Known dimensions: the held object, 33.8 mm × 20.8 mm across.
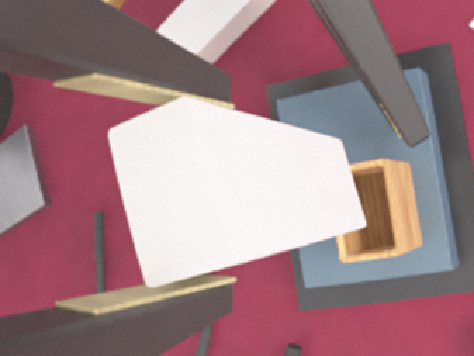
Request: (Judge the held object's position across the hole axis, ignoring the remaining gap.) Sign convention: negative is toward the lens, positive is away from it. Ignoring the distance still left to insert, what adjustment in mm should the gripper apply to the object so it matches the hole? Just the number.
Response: -3.2

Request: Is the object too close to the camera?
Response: No.

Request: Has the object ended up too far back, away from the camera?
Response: Yes

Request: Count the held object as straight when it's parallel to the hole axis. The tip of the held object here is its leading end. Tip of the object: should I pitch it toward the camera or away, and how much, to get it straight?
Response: Toward, 5°

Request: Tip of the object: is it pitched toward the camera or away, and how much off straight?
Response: Away, 5°

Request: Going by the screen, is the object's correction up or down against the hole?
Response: The correction is down on the screen.

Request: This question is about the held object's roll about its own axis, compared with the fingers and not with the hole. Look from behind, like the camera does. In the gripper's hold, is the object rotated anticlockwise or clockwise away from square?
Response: It's rotated anticlockwise by 17 degrees.

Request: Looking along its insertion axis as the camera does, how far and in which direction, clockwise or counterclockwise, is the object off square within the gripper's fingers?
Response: It's 17° counterclockwise off square in the fingers.

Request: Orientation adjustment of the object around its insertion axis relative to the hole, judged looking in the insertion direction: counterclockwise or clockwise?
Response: clockwise

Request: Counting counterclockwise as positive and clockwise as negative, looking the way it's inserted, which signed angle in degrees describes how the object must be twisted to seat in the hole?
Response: -8°
